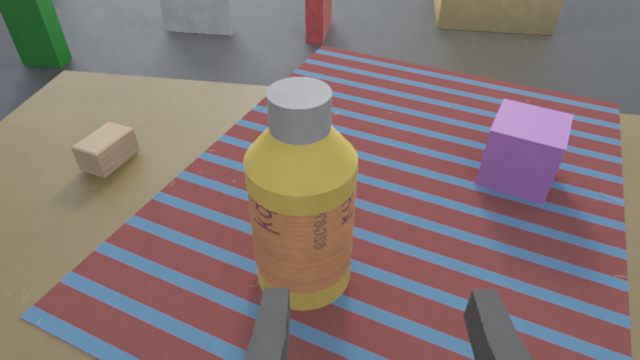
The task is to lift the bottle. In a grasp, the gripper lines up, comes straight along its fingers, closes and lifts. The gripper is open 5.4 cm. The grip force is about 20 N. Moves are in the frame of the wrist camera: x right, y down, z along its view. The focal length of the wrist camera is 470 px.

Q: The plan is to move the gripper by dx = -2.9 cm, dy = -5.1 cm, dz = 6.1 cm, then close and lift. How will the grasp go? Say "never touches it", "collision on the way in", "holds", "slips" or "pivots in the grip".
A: slips

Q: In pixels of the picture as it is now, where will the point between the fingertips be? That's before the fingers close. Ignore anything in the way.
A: (293, 148)

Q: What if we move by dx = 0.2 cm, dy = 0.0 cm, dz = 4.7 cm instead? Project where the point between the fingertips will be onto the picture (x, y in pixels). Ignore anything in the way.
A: (370, 272)

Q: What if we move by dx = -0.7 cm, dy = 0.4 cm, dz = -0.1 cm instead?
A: (356, 316)

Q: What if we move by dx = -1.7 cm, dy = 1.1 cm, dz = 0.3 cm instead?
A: (324, 335)

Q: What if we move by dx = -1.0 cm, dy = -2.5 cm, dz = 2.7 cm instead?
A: (342, 213)

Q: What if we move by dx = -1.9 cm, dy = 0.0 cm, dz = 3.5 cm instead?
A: (316, 279)

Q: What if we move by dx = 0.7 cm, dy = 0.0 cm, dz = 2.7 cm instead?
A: (388, 283)
